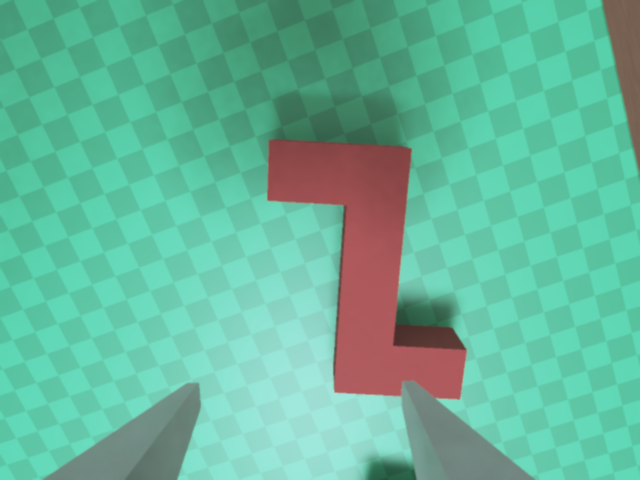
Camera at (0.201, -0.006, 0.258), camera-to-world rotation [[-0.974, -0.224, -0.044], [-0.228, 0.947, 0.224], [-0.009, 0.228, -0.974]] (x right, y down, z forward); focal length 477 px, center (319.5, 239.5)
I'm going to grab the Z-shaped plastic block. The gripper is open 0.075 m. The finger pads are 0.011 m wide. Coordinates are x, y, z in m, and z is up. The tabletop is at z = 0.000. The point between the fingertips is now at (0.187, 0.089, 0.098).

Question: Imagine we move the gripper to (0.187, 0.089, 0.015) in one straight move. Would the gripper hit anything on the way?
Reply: Yes

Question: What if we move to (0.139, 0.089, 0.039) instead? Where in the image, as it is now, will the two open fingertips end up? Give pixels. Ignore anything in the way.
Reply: (324, 350) and (476, 348)

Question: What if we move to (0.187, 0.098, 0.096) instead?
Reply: (197, 412) and (394, 410)
